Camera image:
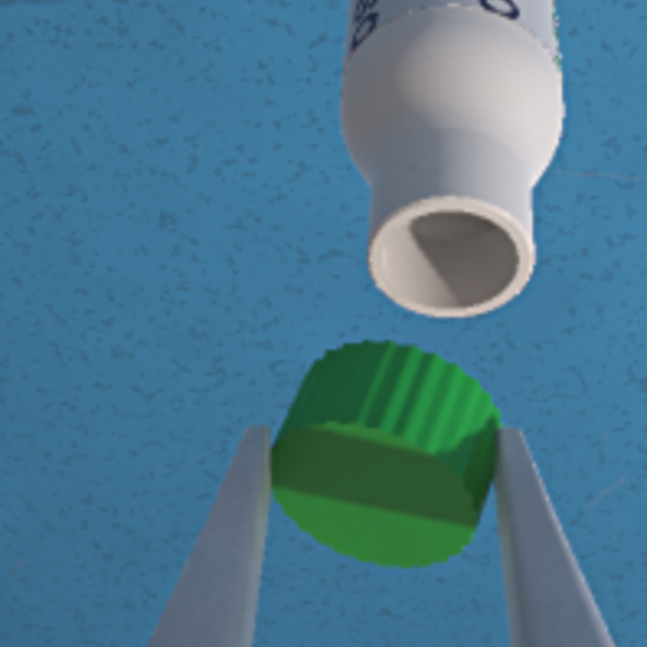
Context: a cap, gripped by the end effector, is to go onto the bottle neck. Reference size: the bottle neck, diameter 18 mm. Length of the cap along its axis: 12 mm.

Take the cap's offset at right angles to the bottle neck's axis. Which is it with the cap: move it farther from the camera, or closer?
Move it closer to the camera, 10.9 mm.

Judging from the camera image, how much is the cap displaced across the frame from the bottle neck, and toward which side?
4.7 mm toward the left

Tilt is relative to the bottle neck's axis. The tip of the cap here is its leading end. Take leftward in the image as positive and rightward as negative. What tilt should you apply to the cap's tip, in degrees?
15°

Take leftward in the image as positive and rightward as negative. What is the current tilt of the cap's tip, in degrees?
-15°
